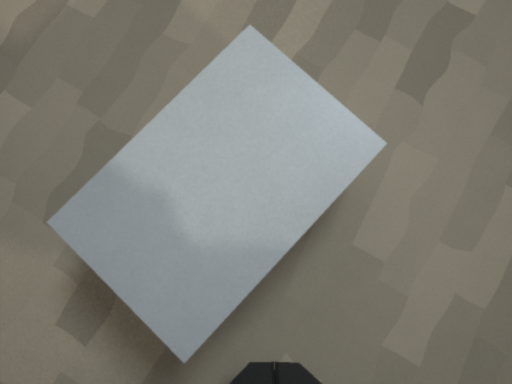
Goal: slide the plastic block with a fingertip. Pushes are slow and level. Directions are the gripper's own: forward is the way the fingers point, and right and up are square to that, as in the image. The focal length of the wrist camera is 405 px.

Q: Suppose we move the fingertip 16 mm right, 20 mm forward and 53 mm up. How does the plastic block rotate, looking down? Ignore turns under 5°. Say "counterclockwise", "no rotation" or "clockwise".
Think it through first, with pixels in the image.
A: The push goes from (273, 373) to (327, 170).
In the image, it goes mostly up.
The center of mass is at (225, 194).
The push's line passes right of the center of mass.
Pushing up, right of the center of mass, turns it counterclockwise.
Answer: counterclockwise
